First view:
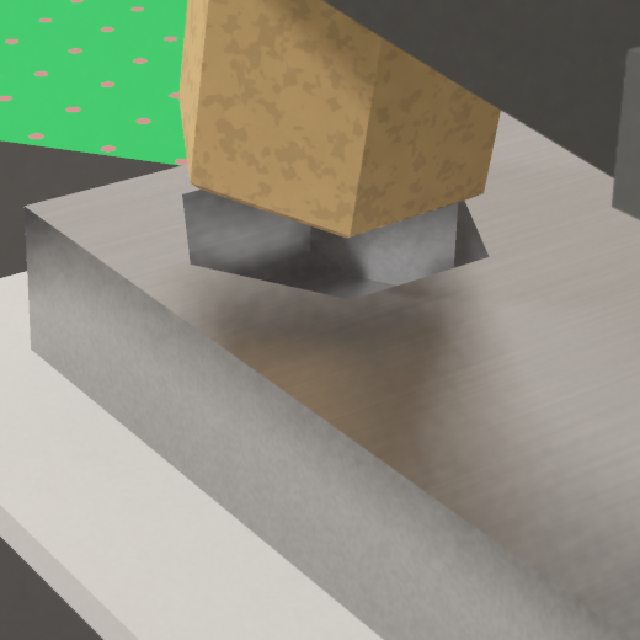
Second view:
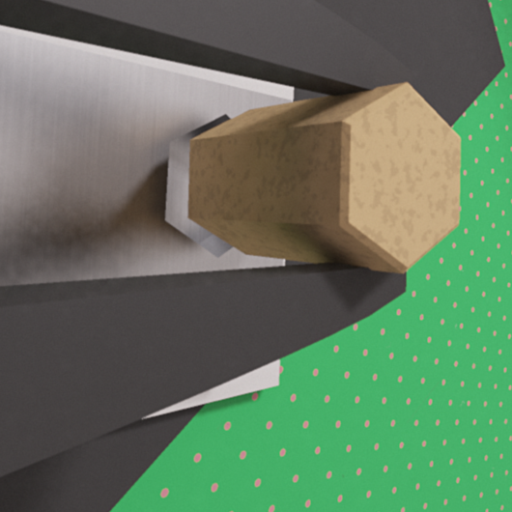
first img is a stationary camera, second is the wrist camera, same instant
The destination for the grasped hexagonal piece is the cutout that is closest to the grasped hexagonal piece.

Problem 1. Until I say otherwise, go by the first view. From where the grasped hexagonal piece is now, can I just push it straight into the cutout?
Not yet. Tilt the grasped hexagonal piece's back end 6 deg left and 8 deg farther from the camera, pivoting on its tip. Shift the grasped hexagonal piece 0.8 mm right and 0.6 mm farther from the camera. Then slide it straight in.
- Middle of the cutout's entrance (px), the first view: (330, 224)
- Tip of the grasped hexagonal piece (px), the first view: (325, 152)
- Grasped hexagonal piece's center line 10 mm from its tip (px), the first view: (337, 76)
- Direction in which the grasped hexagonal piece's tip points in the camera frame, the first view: [-0.09, 0.81, 0.59]
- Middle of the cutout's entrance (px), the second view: (221, 185)
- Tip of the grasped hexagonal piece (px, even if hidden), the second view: (245, 181)
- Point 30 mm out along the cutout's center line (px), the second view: (301, 186)
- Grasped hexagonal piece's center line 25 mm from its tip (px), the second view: (301, 180)
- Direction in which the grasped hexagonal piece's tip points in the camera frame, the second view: [-0.70, 0.00, 0.71]
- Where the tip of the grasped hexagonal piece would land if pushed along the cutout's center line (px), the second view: (222, 181)
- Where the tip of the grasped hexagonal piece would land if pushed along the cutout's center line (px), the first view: (323, 226)
